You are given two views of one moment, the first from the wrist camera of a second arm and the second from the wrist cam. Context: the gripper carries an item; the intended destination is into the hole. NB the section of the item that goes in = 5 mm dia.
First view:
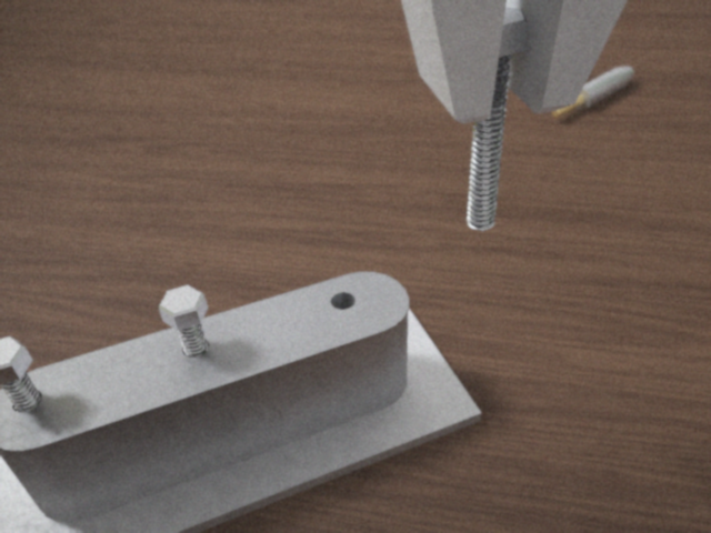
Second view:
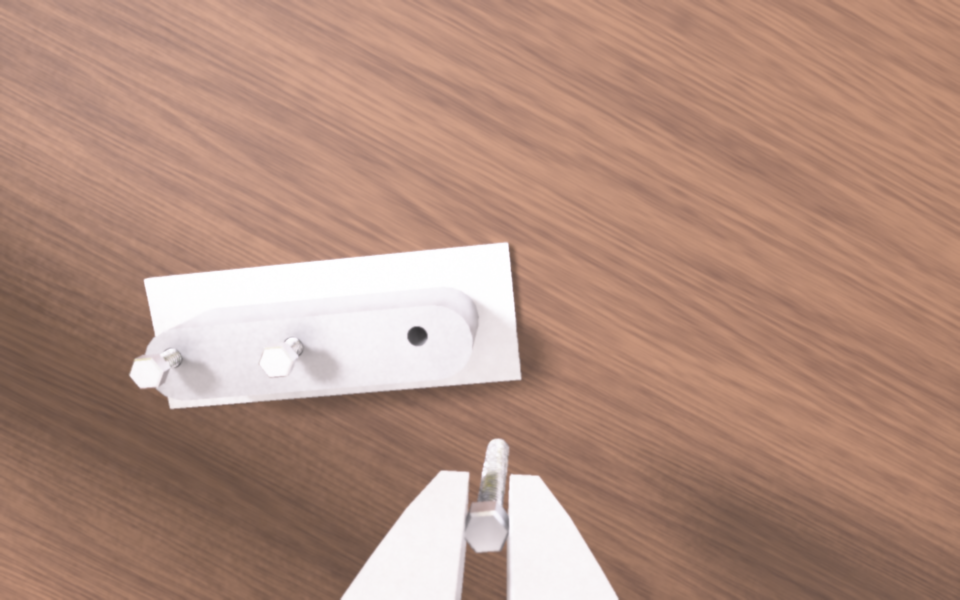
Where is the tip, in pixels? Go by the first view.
(480,223)
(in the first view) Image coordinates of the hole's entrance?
(343,300)
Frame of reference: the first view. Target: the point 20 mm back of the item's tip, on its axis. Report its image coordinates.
(488,123)
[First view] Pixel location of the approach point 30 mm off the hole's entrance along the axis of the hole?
(334,189)
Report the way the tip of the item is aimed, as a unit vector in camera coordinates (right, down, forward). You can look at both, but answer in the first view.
[0.07, 0.75, 0.66]
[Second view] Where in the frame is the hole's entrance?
(417,336)
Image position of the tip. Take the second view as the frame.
(498,448)
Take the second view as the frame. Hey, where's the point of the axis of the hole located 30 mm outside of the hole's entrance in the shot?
(397,370)
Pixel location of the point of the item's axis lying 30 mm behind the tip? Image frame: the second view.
(488,513)
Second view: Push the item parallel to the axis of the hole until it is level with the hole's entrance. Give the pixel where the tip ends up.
(502,404)
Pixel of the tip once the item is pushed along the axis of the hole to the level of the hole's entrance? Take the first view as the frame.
(468,334)
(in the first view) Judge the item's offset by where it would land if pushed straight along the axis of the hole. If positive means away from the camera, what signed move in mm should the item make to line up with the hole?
+9 mm
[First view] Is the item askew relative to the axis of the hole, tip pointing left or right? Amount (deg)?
Right, 1°
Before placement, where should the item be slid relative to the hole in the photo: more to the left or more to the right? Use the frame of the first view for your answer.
It should be slid more to the left.
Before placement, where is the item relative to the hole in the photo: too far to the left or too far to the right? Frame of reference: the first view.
It's too far to the right.
